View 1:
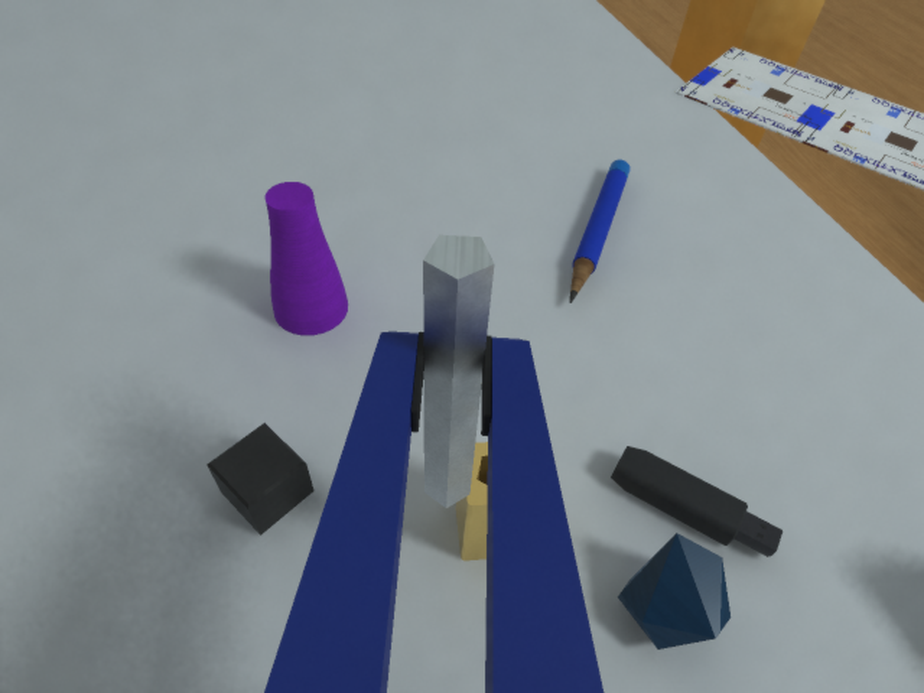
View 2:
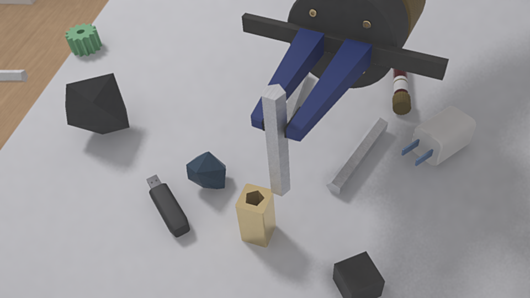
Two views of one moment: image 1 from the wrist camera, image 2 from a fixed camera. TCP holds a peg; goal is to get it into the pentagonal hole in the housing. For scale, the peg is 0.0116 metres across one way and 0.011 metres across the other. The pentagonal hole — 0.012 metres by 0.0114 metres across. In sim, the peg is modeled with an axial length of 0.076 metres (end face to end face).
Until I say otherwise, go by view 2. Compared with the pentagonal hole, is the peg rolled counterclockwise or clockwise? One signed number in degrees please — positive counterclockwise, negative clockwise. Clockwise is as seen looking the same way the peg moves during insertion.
-8

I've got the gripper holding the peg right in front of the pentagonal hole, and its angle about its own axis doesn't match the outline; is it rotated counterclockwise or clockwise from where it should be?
It's rotated 8° clockwise from where it should be.

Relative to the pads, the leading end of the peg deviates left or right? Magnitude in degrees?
Left, 1°

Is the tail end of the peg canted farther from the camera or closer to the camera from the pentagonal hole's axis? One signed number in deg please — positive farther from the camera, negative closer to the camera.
-2

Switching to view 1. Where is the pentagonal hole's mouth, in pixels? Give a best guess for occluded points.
(497, 471)

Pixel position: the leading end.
(447, 486)

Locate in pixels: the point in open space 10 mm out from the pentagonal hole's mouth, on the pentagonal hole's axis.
(500, 452)

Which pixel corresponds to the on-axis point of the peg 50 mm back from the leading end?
(453, 359)

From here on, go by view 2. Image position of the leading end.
(280, 188)

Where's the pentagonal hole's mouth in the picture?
(254, 198)

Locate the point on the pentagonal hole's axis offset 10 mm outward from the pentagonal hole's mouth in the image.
(253, 187)

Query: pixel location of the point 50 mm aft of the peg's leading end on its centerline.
(276, 130)

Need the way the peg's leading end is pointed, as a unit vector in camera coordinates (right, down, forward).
[0.07, 0.66, 0.75]

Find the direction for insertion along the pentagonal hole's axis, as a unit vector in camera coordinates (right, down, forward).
[0.06, 0.68, 0.73]

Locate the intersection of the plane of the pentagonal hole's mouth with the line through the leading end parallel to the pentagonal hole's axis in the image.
(280, 195)

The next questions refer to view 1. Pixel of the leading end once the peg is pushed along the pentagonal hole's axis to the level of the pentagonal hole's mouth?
(446, 498)
